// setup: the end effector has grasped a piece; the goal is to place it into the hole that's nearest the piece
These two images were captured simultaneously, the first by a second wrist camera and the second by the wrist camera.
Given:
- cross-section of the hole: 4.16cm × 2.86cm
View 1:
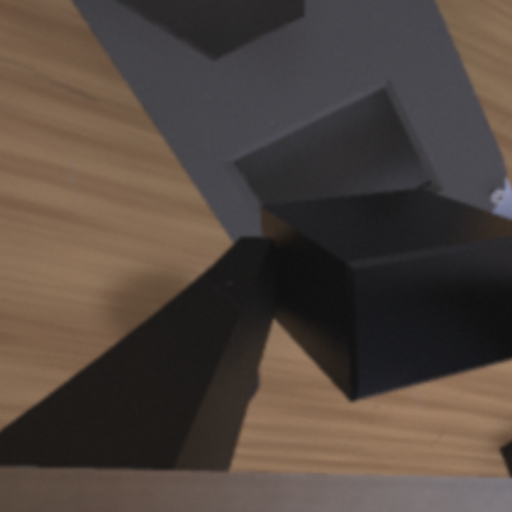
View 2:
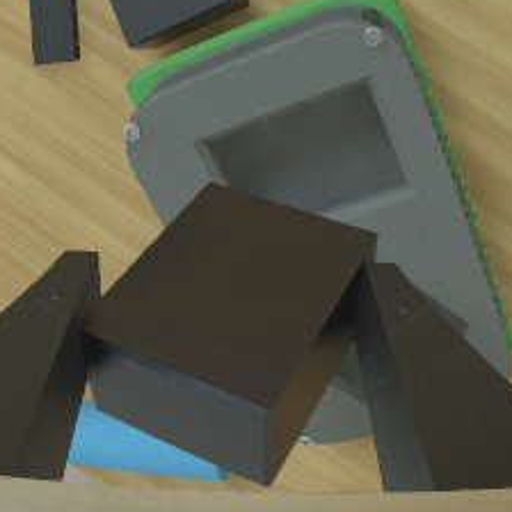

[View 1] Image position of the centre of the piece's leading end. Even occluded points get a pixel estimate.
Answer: (345, 246)
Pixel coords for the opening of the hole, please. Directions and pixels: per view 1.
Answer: (335, 175)
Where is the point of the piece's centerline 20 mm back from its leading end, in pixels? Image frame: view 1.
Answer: (387, 272)
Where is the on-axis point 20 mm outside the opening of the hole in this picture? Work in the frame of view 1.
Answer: (338, 205)
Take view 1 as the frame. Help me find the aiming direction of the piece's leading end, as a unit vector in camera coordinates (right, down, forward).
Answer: [-0.49, -0.20, 0.85]
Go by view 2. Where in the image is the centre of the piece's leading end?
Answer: (291, 247)
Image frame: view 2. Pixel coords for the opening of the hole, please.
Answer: (307, 168)
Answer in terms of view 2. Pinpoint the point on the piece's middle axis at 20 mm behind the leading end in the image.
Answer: (242, 315)
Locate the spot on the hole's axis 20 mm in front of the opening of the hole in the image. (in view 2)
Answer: (301, 208)
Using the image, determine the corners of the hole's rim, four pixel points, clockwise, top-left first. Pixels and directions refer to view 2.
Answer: (203, 146), (367, 85), (409, 191), (253, 243)
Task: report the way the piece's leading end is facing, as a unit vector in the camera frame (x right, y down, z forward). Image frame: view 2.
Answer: [0.45, -0.57, 0.69]
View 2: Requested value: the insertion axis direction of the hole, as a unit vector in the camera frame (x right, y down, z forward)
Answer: [0.11, -0.50, 0.86]
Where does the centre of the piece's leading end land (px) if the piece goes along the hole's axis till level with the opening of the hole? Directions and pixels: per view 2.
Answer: (304, 162)
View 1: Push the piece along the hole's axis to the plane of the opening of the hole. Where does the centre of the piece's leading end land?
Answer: (338, 181)
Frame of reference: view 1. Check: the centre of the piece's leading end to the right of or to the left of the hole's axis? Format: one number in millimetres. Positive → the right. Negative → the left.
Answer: 1
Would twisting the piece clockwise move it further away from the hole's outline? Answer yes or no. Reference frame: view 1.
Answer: Yes
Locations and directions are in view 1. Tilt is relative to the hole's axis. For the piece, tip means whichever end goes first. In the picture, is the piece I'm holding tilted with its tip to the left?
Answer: Yes
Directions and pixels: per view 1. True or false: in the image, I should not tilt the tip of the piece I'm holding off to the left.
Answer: True
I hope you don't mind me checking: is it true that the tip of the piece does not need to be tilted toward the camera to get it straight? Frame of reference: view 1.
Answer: No
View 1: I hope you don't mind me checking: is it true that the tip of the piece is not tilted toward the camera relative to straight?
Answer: Yes
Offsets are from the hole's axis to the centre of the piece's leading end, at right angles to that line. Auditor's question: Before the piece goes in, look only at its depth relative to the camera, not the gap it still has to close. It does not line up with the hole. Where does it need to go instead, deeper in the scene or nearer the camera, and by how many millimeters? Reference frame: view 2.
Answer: Deeper in the scene, 1 mm
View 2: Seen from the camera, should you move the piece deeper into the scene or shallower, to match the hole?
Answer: Deeper
